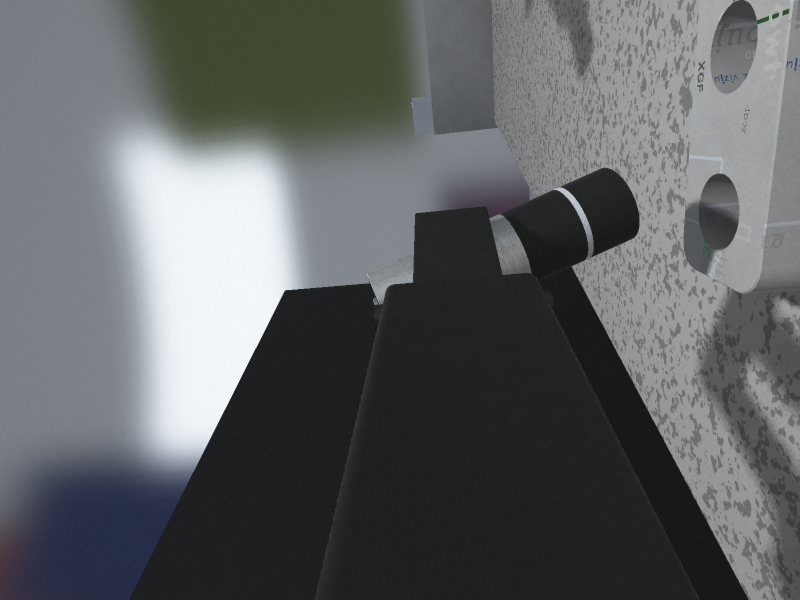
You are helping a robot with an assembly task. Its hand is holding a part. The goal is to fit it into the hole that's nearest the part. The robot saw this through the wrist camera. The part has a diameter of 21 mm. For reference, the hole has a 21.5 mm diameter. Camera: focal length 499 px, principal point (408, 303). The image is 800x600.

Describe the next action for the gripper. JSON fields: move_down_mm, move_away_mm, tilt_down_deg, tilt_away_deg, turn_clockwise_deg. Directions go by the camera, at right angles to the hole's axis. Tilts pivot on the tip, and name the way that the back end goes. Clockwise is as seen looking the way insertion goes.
{"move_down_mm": 5.0, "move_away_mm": 6.7, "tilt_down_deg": -19, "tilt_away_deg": 9, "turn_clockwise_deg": 0}
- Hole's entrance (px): (717, 212)
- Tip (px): (616, 203)
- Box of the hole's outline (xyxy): [698, 173, 739, 250]
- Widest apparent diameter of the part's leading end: 77 px
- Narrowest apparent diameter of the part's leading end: 37 px
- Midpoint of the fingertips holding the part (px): (455, 272)
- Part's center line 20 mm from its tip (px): (550, 233)
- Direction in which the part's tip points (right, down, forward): [0.91, -0.41, 0.01]
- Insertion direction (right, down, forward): [0.99, -0.08, -0.09]
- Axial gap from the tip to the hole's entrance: 3.0 cm
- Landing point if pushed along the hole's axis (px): (730, 192)
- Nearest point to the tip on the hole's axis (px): (609, 222)
